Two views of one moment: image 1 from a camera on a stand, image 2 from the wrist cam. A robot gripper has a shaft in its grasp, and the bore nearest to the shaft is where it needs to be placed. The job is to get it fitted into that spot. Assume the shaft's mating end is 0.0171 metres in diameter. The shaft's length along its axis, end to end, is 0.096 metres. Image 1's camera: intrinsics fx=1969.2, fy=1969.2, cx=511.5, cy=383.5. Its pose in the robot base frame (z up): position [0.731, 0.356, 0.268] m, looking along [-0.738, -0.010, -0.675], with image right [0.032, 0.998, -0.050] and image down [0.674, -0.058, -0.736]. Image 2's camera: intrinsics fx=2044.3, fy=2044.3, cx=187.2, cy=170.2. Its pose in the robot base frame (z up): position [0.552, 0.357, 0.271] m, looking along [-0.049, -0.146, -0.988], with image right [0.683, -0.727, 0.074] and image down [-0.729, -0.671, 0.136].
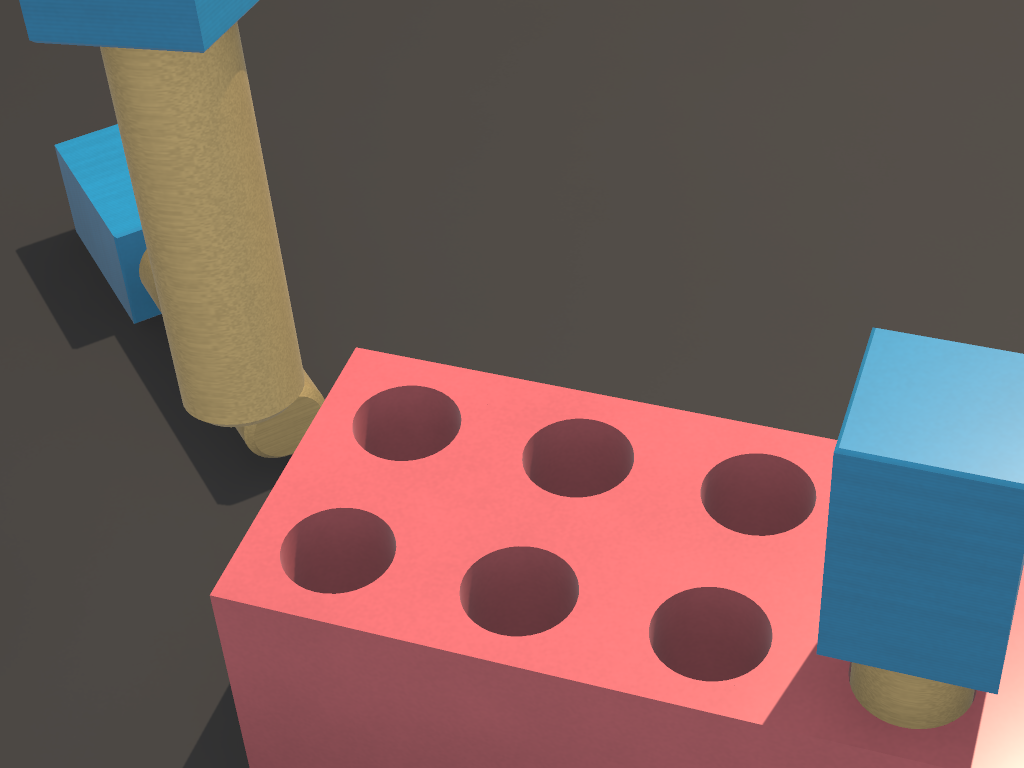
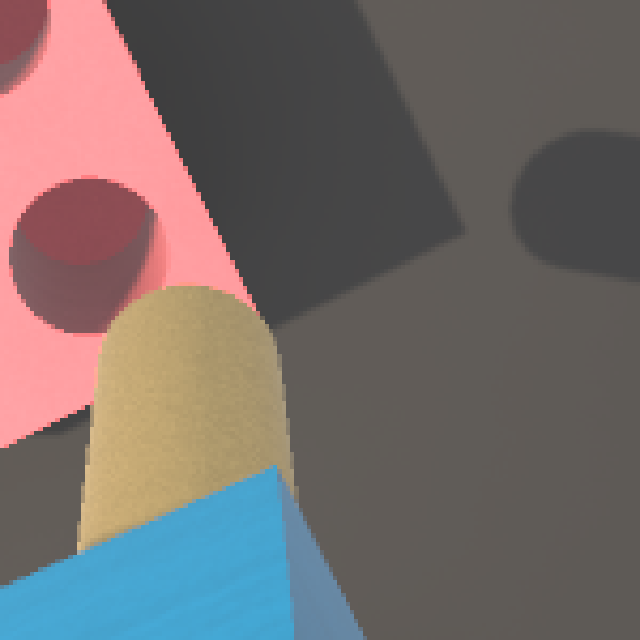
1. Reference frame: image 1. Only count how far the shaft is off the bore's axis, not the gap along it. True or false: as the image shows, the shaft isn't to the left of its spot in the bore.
False
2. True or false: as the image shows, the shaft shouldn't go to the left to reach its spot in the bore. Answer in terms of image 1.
True
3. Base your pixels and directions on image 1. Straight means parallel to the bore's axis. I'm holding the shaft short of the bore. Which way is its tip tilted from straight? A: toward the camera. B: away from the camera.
A
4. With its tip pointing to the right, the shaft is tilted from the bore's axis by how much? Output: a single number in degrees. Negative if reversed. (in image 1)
1
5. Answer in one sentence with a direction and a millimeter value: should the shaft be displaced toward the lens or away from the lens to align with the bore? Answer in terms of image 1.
It should be displaced 1.1 mm away from the lens.
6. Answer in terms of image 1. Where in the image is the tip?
(245,397)
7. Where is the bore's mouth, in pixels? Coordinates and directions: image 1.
(338,549)
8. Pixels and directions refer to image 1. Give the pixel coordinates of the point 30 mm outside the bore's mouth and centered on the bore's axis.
(314,405)
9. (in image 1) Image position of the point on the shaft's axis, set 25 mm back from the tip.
(212,241)
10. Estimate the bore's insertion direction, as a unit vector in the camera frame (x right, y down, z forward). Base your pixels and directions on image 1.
[0.05, 0.74, 0.67]
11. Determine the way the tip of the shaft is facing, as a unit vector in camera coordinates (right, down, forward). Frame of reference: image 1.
[0.10, 0.83, 0.56]
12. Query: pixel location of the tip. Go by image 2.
(188,365)
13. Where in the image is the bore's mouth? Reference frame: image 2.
(89,256)
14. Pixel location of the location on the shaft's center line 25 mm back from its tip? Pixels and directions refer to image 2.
(189,475)
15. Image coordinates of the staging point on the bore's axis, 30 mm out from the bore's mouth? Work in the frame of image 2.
(97,312)
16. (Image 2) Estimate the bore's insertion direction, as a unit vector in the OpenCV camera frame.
[-0.07, -0.14, 0.99]
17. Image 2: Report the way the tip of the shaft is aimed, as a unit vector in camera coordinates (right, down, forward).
[0.00, -0.27, 0.96]
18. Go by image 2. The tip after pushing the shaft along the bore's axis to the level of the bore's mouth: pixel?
(165,293)
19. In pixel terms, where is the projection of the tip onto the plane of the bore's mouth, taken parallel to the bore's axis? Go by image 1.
(278,566)
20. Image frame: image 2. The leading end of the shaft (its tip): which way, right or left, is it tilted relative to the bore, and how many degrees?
Right, 4°
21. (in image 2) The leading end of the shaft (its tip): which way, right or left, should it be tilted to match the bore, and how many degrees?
Left, 4°
